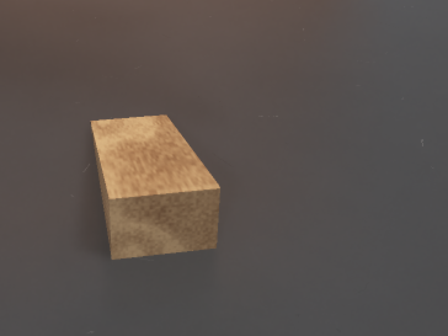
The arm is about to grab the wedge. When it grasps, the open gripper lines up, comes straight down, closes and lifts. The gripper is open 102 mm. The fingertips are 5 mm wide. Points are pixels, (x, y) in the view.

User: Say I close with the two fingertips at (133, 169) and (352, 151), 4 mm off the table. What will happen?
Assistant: A finger hits the wedge on the way in.
